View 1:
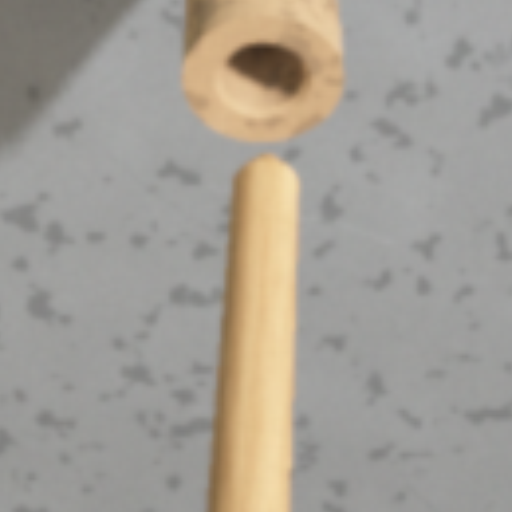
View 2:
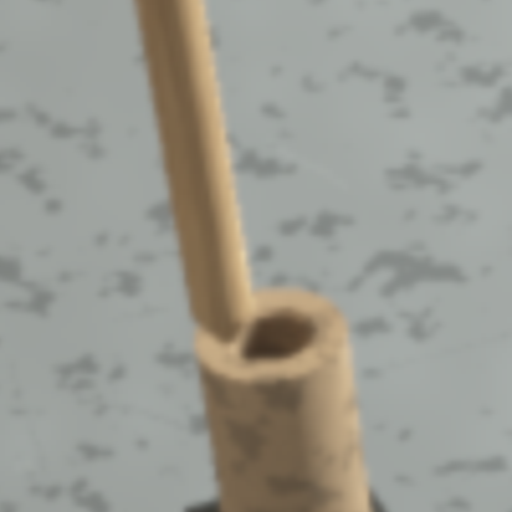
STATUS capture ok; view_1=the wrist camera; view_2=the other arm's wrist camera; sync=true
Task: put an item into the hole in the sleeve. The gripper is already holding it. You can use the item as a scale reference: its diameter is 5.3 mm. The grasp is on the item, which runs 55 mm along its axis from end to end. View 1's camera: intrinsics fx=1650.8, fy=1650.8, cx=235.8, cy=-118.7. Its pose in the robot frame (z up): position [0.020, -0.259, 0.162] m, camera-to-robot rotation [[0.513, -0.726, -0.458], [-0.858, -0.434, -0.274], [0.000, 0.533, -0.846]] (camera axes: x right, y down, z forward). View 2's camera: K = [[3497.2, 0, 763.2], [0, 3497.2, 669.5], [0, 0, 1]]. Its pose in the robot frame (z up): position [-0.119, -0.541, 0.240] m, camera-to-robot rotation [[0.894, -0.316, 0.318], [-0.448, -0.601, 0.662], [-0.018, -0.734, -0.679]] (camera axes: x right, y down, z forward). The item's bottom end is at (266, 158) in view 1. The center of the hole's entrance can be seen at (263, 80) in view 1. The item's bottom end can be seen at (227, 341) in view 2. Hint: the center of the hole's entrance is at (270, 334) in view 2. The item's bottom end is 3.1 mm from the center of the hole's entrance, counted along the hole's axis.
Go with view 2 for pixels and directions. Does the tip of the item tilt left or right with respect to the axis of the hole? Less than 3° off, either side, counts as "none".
none
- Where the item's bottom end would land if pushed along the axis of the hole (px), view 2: (231, 370)
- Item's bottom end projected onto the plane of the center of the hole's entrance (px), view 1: (266, 133)

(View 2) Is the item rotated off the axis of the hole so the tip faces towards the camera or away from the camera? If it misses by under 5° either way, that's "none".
none

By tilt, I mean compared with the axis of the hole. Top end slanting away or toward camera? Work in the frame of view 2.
away
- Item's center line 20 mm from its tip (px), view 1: (256, 342)
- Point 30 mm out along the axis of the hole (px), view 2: (228, 35)

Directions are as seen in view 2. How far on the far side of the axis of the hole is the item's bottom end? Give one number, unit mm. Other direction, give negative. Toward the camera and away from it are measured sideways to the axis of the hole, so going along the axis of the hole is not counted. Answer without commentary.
-4.3

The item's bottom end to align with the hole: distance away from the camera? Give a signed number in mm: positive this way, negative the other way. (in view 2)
4.3
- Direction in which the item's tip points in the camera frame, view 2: [0.05, 0.77, 0.64]
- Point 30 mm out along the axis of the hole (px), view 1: (269, 369)
